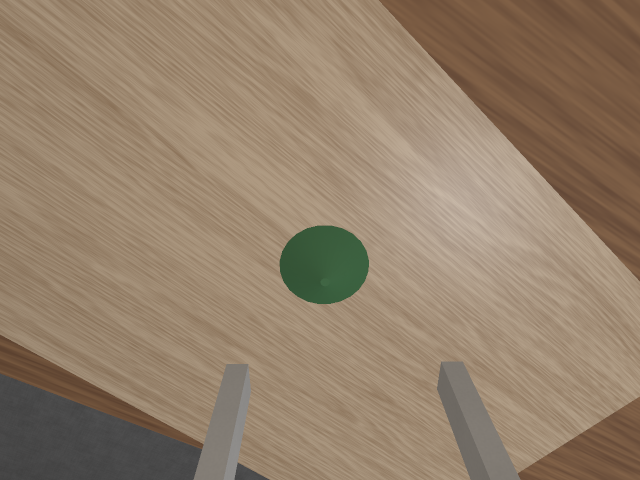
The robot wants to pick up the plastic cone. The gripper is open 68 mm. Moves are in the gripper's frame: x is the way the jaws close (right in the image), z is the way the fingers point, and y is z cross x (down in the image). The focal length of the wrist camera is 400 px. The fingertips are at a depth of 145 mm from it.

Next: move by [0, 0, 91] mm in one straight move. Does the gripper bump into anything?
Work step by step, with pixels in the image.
Path of the gripper's tip: [344, 373] to [333, 258]
Height above the table: 105 mm to 14 mm
Nothing is in the way.
Answer: No.

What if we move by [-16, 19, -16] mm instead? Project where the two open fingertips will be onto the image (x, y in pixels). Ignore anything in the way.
[201, 450] and [398, 447]
